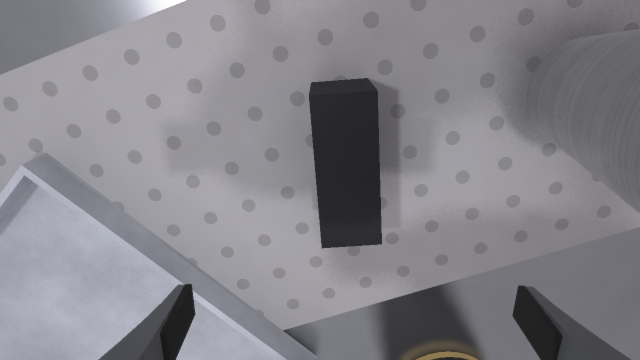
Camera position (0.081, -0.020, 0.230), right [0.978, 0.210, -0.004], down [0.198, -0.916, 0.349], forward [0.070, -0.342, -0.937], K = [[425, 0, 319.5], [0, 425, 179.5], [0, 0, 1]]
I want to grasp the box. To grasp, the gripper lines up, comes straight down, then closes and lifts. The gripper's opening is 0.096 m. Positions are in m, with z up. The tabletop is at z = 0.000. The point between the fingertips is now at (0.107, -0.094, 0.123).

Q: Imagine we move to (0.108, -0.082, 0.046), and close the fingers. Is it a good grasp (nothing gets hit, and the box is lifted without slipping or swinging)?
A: No.

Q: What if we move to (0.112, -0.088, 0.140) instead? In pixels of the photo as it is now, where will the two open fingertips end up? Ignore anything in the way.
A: (197, 323) and (568, 325)

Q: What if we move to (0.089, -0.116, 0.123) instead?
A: (127, 345) and (433, 346)

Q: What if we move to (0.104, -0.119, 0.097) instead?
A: (195, 310) and (451, 311)

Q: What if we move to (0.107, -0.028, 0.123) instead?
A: (223, 80) and (612, 81)
